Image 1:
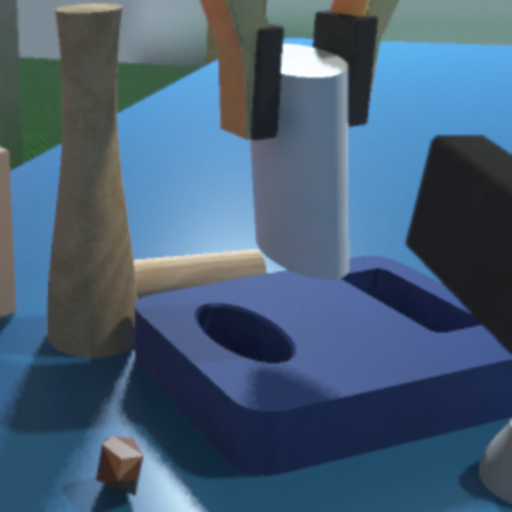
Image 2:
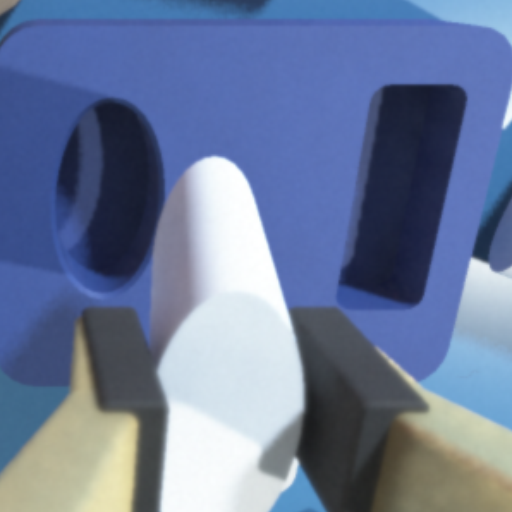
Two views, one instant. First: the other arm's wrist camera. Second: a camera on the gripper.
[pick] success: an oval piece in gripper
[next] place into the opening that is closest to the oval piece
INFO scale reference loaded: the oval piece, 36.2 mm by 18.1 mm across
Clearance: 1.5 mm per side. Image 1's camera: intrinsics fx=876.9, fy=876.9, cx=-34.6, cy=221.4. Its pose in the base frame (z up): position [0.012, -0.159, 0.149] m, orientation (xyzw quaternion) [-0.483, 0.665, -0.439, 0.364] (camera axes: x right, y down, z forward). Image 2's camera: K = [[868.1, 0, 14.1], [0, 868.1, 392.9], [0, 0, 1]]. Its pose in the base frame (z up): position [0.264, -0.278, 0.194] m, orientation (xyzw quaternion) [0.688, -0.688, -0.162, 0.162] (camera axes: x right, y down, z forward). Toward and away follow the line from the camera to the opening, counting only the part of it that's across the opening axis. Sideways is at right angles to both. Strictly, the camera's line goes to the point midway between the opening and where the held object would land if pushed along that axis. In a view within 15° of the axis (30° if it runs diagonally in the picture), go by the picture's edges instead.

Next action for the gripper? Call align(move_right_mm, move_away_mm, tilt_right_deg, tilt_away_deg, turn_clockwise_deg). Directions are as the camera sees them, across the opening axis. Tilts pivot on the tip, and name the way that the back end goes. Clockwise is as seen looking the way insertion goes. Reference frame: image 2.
align(-11.2, -10.7, 9, 2, 0)
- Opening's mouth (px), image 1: (243, 330)
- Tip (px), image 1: (300, 252)
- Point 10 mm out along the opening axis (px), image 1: (244, 301)
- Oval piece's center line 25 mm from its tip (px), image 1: (297, 174)
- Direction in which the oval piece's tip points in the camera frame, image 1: [0.19, 0.88, 0.42]
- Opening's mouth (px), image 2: (107, 203)
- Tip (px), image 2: (204, 258)
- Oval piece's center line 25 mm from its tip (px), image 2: (210, 315)
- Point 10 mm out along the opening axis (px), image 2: (112, 216)
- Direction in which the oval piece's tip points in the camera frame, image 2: [0.15, -0.48, 0.86]
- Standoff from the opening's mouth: 24.7 mm
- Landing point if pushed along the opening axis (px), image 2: (180, 221)
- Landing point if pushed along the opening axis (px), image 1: (294, 327)
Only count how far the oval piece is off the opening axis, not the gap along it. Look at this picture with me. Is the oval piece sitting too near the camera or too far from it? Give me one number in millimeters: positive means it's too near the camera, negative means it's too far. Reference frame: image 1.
-5.6 mm
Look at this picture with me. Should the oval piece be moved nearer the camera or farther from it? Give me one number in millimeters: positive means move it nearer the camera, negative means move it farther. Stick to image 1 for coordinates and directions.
+5.6 mm
